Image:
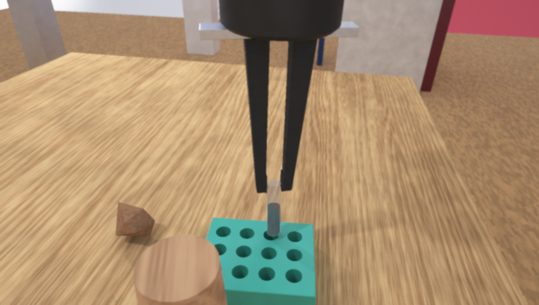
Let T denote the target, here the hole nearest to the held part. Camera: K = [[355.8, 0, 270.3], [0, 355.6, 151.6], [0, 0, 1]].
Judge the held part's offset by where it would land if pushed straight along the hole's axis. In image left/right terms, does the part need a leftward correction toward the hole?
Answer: Yes
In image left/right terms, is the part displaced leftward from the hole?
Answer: No
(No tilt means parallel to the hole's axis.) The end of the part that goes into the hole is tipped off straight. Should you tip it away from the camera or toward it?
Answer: away
